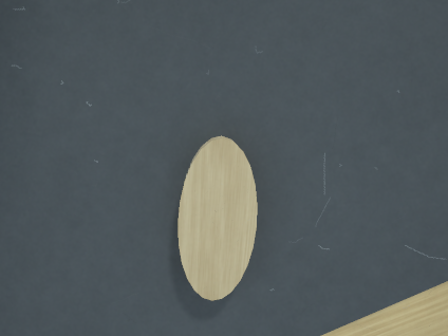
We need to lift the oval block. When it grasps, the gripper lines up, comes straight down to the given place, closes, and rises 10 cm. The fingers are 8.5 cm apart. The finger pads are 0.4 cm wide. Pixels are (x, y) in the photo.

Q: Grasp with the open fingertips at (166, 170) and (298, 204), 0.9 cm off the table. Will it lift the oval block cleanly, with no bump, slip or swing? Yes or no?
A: Yes
